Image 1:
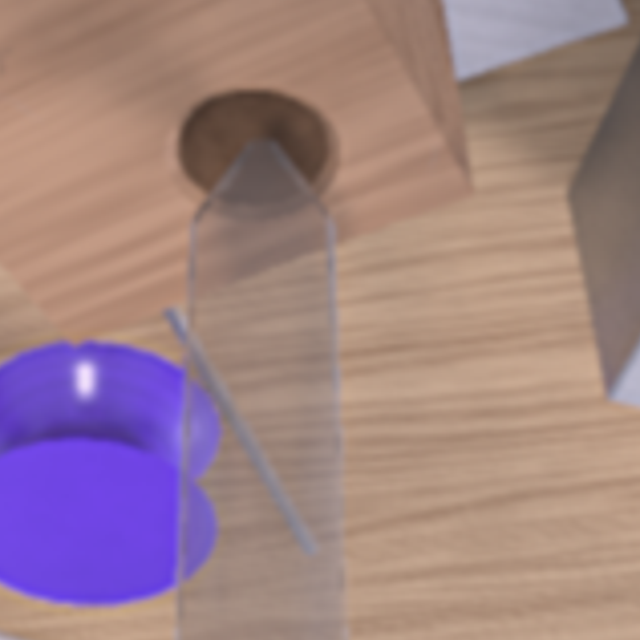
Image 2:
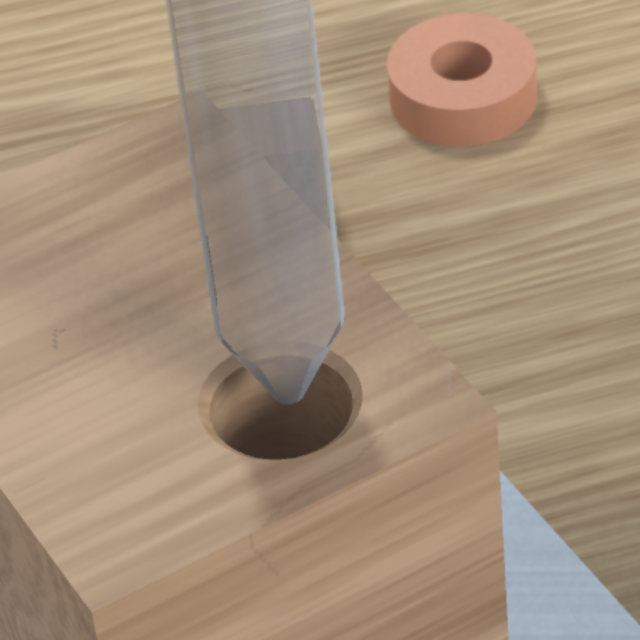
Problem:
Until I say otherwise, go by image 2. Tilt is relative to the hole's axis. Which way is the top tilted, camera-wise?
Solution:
Toward the camera.
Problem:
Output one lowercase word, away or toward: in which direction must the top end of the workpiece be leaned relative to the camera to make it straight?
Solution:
away
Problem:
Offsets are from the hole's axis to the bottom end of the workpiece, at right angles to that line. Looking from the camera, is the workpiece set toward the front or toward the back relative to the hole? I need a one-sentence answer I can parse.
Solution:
It is set toward the back.
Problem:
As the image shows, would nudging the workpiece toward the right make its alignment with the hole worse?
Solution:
Yes
